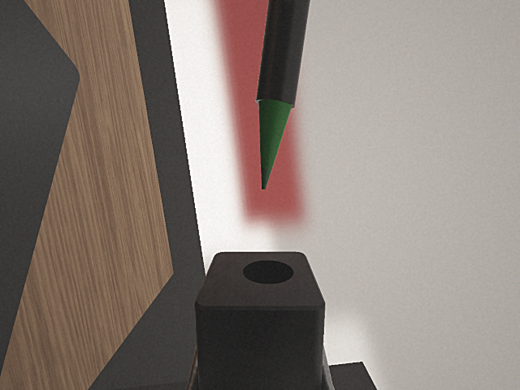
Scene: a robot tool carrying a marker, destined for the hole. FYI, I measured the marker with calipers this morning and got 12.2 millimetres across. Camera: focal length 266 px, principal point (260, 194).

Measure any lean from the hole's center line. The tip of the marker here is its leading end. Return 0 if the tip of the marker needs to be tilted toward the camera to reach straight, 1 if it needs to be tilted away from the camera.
1
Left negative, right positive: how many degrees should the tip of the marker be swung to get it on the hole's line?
8°
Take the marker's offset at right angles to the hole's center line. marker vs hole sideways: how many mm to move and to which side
1.6 mm, right
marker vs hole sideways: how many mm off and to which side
1.6 mm, left
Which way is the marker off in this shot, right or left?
It's off to the left.
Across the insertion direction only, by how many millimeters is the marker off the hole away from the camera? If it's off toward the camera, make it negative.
+6.1 mm
